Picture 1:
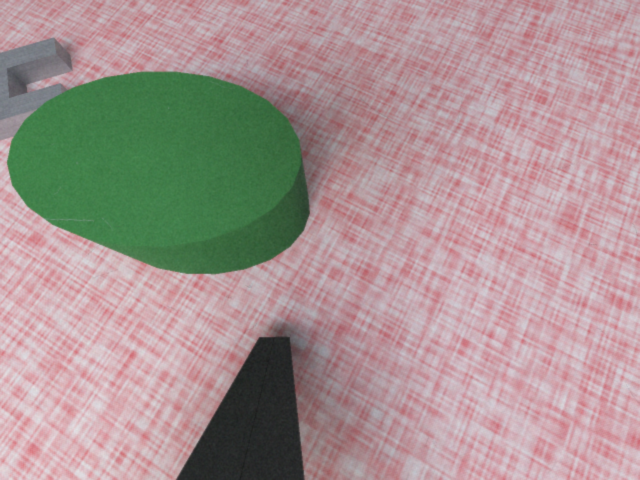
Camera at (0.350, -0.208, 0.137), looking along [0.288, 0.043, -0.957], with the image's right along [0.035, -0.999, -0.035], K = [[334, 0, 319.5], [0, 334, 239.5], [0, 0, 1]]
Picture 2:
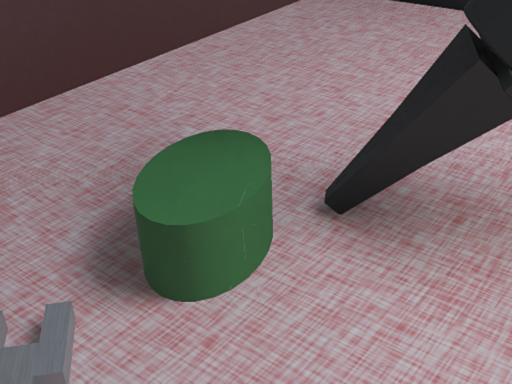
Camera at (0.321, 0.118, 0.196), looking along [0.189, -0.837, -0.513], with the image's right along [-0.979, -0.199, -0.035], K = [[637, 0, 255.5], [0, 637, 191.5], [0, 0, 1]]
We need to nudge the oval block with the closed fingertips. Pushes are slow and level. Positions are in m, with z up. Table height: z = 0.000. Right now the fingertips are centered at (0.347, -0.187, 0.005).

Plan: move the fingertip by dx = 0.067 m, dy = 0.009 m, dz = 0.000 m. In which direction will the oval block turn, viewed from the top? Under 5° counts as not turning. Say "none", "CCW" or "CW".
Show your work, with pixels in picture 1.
The push goes from (276, 347) to (267, 185).
In picture 1, it goes mostly up.
The center of mass is at (180, 181). Projected to the push's height, it's at (197, 198).
The push's line passes right of the center of mass.
Pushing up, right of the center of mass, turns it counterclockwise.
Answer: CCW

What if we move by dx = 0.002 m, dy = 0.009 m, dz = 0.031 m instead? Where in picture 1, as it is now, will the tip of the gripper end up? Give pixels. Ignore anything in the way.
(228, 342)

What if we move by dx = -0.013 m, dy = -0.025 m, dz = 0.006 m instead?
(343, 390)

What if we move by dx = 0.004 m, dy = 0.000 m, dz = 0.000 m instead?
(277, 336)
